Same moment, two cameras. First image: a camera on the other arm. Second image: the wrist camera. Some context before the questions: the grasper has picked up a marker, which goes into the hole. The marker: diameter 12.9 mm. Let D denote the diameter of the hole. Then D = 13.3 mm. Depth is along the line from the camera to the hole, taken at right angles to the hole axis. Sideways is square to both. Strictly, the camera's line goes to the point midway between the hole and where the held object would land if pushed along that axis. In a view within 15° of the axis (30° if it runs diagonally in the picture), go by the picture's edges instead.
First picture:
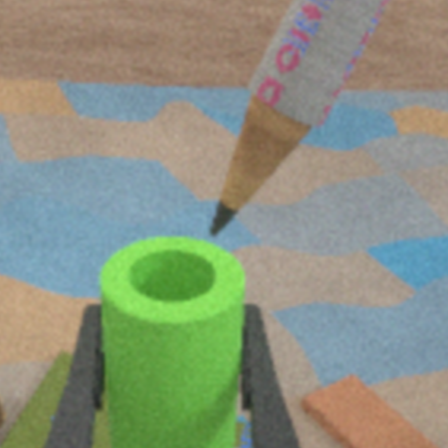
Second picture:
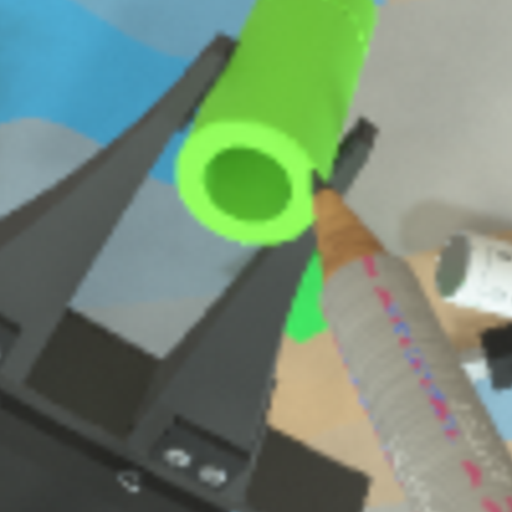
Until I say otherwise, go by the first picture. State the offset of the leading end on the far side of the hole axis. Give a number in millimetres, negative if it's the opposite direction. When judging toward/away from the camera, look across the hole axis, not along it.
9
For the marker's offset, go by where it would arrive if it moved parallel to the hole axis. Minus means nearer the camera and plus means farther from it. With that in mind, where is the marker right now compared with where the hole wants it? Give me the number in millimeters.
+9 mm
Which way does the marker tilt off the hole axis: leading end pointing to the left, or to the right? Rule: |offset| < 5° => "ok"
left
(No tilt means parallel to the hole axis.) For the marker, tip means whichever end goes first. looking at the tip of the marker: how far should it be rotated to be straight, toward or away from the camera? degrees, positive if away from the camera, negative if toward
+9°
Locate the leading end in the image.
(212, 234)
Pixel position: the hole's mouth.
(172, 274)
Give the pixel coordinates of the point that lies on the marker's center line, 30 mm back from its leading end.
(303, 70)
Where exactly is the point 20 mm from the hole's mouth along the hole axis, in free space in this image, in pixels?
(172, 159)
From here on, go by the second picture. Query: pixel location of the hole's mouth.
(247, 185)
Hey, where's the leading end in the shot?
(312, 172)
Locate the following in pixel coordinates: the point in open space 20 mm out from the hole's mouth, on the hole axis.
(214, 270)
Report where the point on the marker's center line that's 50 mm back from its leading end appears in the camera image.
(443, 446)
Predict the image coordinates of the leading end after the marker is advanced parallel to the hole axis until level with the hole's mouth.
(314, 166)
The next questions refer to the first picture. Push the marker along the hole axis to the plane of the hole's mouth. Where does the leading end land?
(212, 241)
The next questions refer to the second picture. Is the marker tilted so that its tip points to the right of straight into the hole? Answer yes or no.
no
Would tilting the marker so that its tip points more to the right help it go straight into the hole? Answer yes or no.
yes
